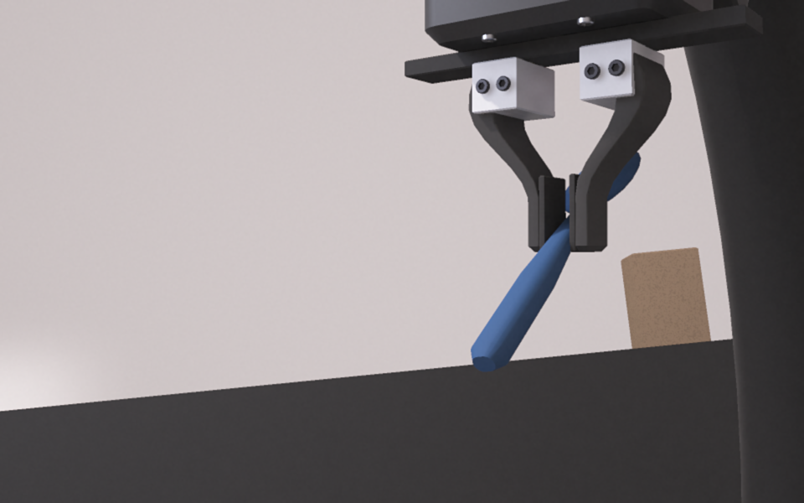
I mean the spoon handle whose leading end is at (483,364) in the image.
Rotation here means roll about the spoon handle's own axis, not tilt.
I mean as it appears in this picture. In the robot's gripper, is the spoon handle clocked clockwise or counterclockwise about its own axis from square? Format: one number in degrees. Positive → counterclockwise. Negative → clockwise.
10
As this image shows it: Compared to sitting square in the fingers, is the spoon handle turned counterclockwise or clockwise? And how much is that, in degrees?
counterclockwise, 10°
